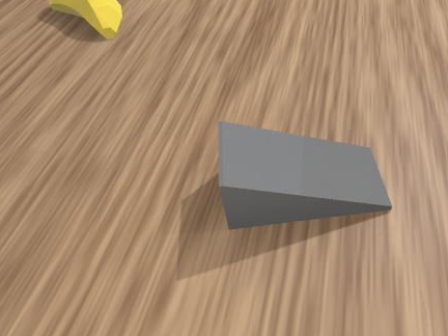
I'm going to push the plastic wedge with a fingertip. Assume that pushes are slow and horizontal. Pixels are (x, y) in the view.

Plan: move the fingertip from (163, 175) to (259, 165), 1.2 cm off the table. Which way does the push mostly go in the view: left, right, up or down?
right

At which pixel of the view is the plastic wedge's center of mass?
(283, 175)

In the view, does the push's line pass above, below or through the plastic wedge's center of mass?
Above it

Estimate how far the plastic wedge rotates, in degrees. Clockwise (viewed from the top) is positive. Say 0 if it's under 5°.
12
